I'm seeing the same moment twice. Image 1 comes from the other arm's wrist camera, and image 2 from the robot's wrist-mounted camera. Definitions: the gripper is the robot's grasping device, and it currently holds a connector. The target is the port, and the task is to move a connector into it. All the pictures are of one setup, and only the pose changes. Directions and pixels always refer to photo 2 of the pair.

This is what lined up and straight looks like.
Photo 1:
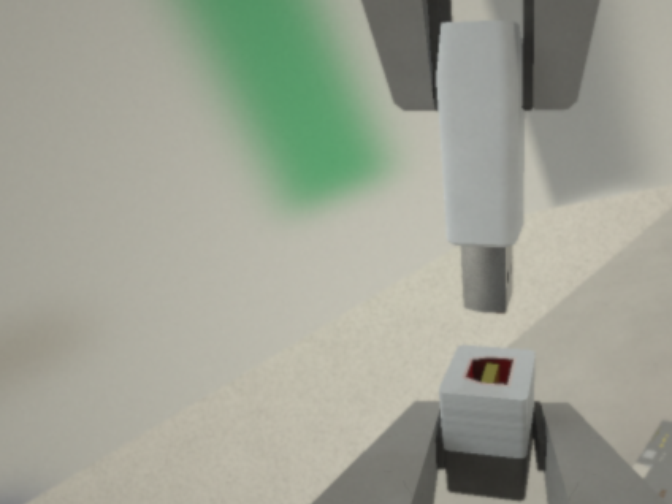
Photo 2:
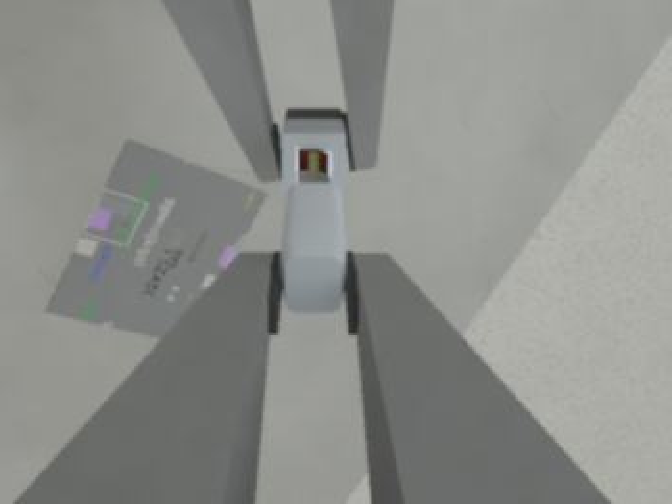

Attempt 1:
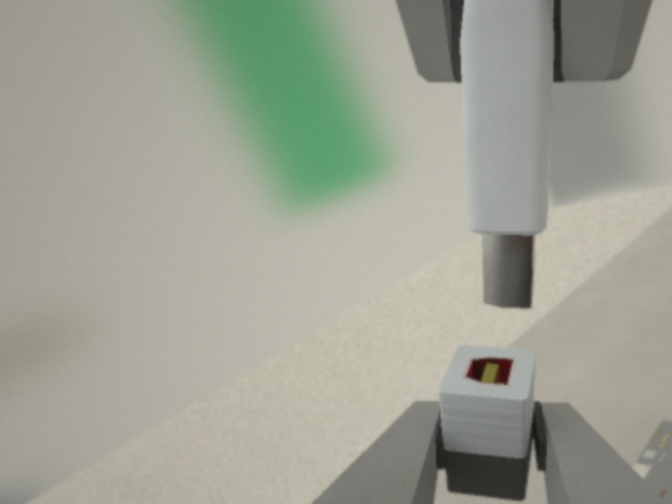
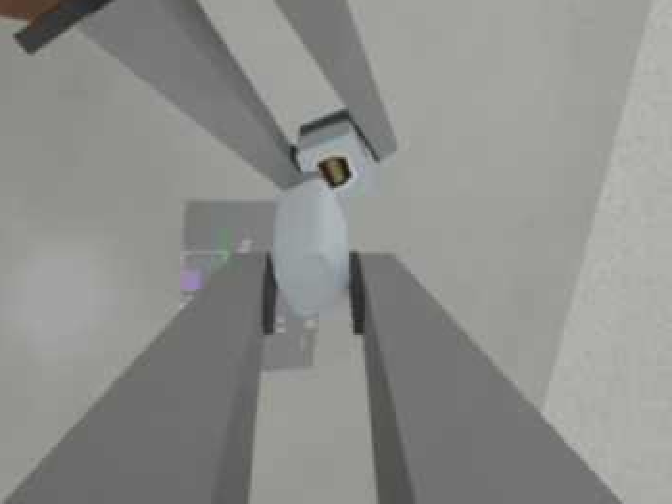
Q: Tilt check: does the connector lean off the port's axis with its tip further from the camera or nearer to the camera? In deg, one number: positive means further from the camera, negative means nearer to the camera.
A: 0
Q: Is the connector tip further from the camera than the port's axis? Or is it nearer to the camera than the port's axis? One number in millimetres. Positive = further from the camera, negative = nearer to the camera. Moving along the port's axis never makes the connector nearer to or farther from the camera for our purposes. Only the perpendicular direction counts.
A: -3
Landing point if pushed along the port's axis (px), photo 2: [312, 160]

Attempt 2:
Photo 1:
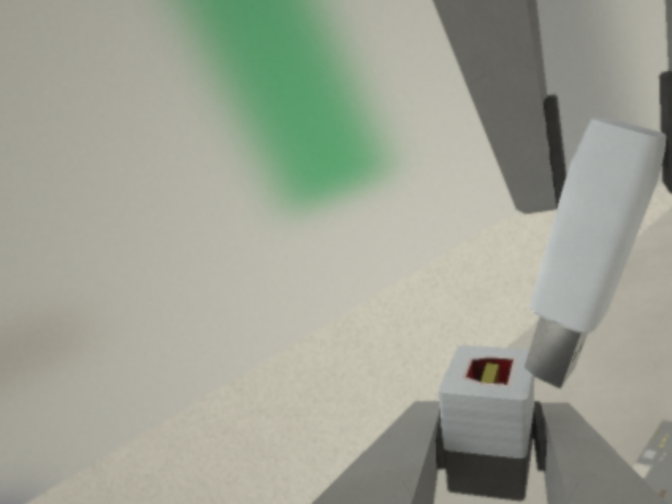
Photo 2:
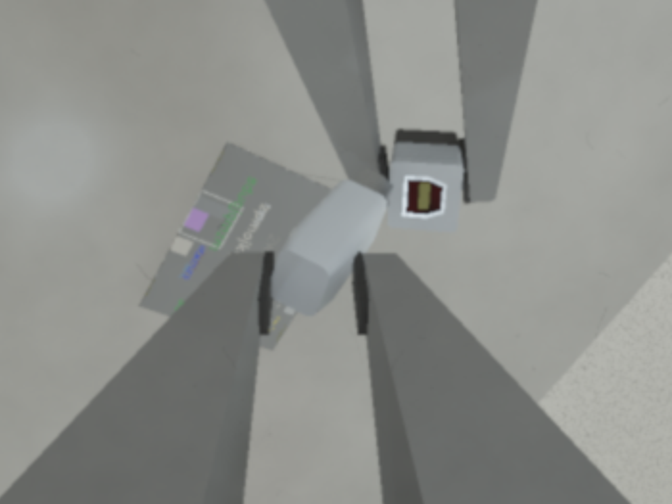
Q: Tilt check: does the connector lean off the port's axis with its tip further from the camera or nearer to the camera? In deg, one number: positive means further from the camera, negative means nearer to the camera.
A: -1
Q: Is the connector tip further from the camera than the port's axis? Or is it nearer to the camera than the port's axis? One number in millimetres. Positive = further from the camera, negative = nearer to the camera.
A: -2
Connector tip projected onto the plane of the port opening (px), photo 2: [375, 185]

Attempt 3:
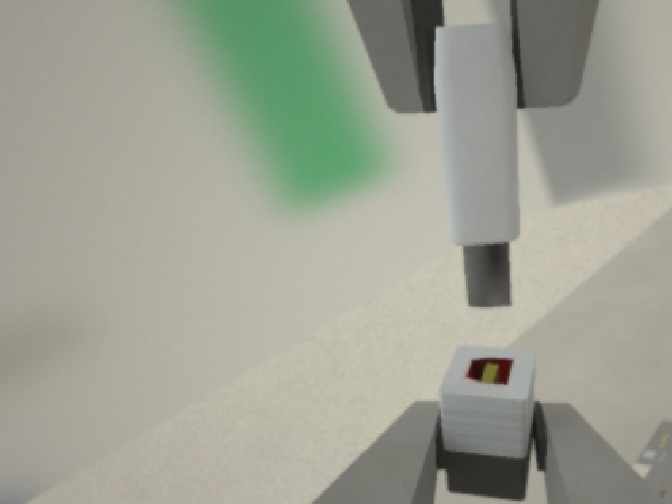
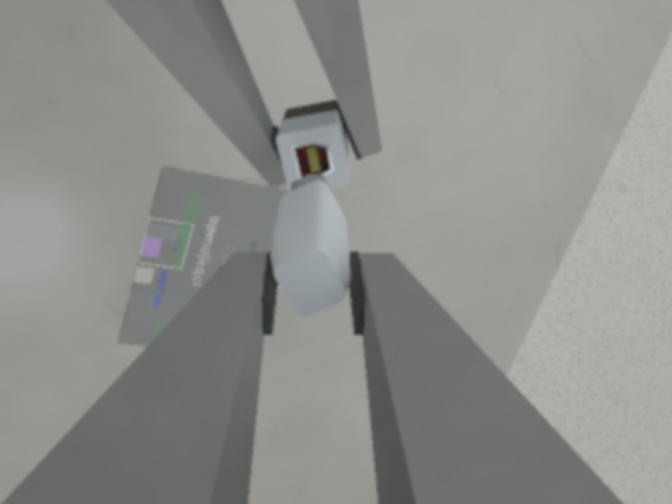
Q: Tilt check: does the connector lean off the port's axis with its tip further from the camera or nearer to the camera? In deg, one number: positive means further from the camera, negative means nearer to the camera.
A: +2
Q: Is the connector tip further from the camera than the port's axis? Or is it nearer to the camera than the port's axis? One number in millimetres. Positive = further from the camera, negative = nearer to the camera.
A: +2
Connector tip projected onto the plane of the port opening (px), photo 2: [316, 168]

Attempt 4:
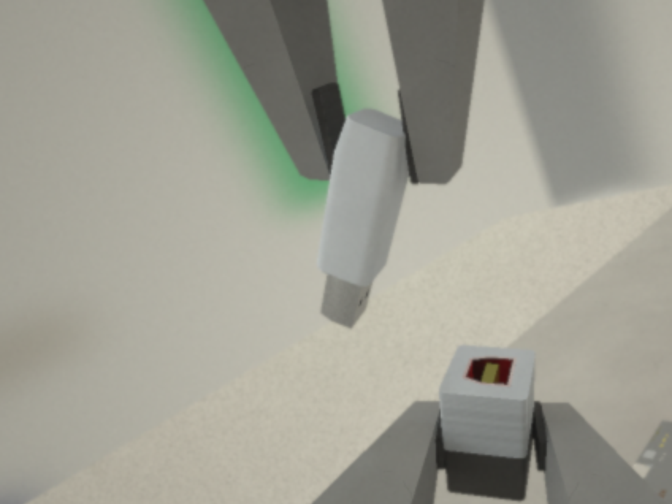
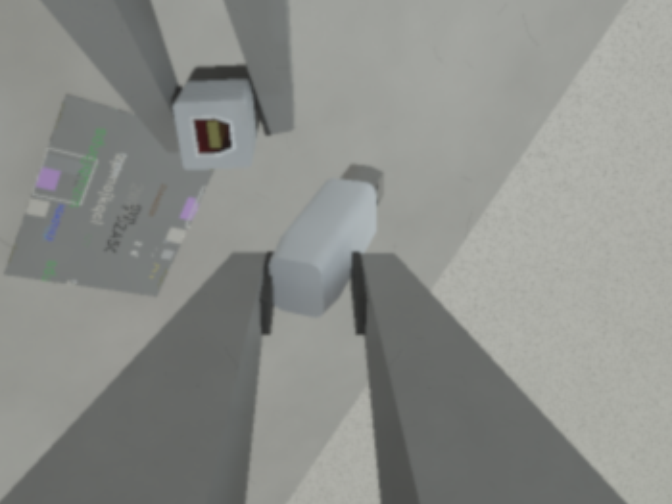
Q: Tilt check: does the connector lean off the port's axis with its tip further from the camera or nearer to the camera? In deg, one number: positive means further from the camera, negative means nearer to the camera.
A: +1
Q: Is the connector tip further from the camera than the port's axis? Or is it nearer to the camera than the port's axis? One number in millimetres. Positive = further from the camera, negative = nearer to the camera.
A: +7
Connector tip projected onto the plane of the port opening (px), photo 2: [366, 172]
